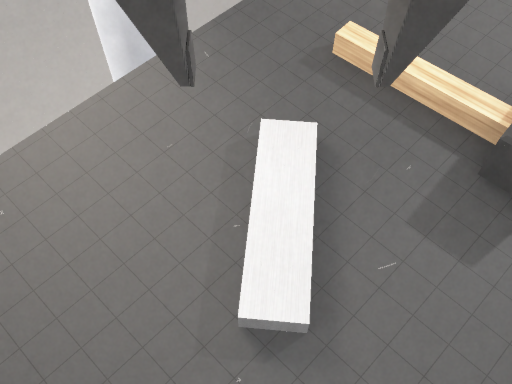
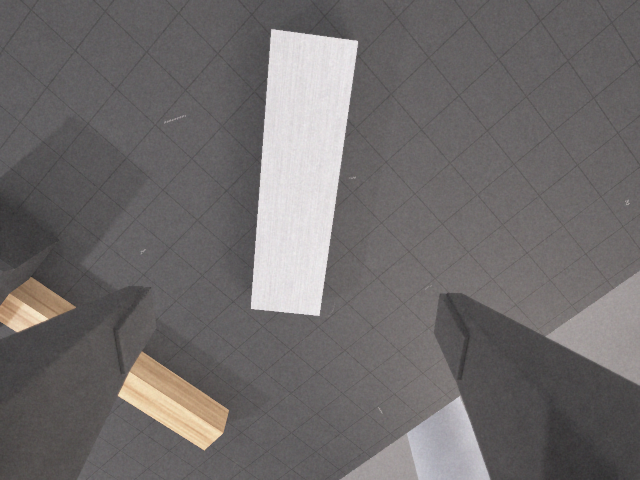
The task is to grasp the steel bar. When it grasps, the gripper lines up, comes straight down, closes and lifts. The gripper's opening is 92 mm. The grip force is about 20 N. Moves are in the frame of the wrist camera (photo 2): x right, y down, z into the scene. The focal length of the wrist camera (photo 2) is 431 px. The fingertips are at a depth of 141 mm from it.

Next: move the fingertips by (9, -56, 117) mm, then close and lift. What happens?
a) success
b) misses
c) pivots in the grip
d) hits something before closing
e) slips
a
